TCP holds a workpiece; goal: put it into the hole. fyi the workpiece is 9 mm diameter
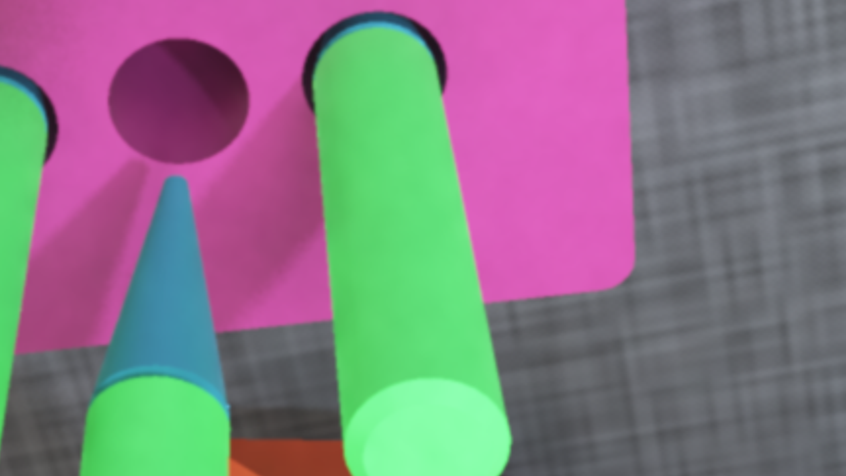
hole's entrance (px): (178, 102)
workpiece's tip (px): (175, 184)
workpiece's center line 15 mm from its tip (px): (165, 328)
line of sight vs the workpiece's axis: 40°
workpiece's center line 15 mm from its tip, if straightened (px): (171, 296)
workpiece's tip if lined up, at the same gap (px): (175, 169)
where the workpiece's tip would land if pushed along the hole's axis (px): (178, 117)
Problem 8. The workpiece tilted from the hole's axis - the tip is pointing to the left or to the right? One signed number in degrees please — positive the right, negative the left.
1
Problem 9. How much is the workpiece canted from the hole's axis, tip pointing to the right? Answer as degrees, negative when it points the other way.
1
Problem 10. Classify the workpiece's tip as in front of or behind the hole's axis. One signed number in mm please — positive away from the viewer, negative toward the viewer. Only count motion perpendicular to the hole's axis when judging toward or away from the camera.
1
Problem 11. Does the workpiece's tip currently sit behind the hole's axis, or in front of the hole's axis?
behind
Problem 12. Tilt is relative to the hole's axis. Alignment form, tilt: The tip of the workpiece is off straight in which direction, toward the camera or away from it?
The tip is off straight by 11° toward the camera.
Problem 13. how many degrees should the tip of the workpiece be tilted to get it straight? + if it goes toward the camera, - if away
-11°
